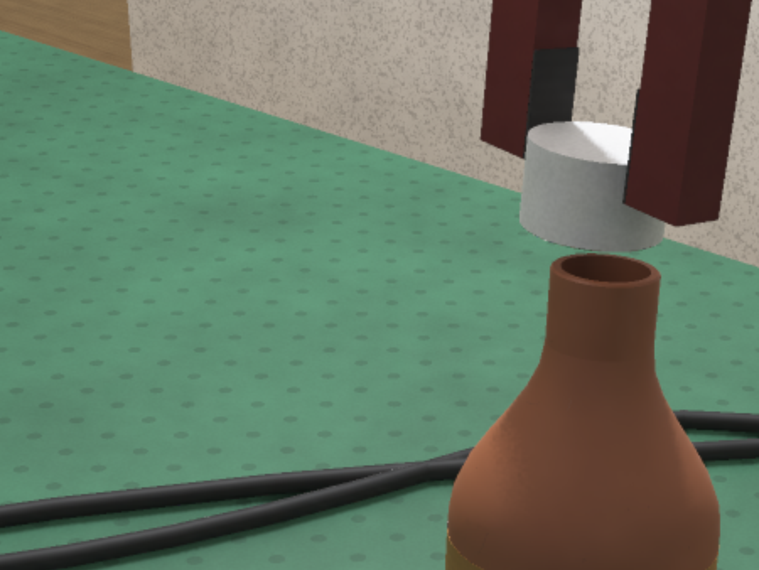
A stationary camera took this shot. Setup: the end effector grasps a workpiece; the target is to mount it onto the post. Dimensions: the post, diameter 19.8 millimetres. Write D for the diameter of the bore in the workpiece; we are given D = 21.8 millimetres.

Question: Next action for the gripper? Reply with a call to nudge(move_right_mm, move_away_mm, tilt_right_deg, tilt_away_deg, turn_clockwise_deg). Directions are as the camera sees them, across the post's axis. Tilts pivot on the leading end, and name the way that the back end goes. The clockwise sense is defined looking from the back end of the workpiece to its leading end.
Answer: nudge(3.2, -6.0, -2, 3, 0)
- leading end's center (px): (591, 228)
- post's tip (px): (605, 268)
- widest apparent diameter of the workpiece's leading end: 145 px
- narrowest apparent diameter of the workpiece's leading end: 44 px
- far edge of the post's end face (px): (606, 253)
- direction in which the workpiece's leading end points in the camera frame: [-0.13, 0.90, 0.43]
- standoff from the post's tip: 5.5 mm
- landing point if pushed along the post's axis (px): (589, 257)
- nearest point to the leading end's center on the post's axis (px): (608, 238)
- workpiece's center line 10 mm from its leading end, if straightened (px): (595, 173)
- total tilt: 3.4°
